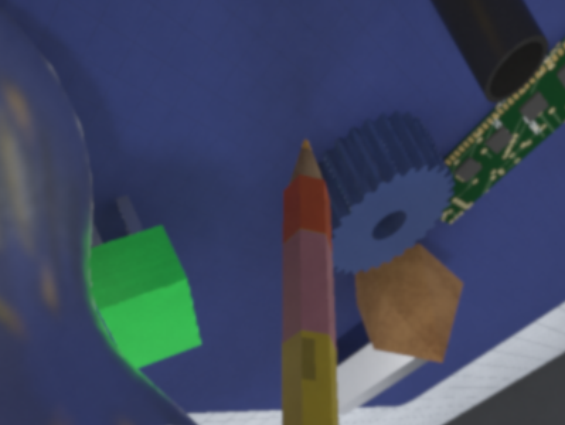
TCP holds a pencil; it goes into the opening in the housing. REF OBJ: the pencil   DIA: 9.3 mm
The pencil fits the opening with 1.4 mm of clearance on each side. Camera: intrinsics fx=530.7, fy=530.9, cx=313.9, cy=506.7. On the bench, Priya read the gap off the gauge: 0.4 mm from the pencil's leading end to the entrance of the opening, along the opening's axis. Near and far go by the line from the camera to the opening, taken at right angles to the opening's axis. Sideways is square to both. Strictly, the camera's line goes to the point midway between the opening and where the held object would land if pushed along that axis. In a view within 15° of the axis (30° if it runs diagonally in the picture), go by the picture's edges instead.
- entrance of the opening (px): [516, 70]
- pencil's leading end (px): [305, 141]
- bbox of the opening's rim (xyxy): [489, 41, 542, 97]
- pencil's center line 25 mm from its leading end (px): [307, 231]
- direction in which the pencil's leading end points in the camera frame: [-0.02, -0.93, 0.38]
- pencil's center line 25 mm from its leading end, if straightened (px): [359, 244]
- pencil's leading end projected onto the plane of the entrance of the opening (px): [305, 140]
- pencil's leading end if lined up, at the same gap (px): [516, 72]
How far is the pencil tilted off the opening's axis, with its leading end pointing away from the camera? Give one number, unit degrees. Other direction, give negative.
26
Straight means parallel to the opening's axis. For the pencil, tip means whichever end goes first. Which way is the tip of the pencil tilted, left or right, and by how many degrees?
Right, 12 degrees
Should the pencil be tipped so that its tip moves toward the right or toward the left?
Its tip should move toward the left.
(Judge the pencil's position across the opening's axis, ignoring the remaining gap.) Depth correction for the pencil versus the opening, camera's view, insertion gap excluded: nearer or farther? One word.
farther
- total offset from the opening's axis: 51.3 mm
